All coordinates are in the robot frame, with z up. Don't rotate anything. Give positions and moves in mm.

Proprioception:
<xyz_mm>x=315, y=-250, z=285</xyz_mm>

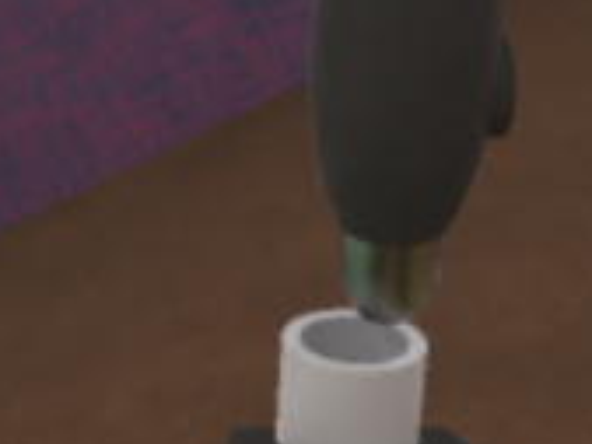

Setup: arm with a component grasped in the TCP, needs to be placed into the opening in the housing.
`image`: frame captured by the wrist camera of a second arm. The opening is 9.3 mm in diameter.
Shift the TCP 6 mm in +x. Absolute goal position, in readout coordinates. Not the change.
x=321, y=-250, z=285
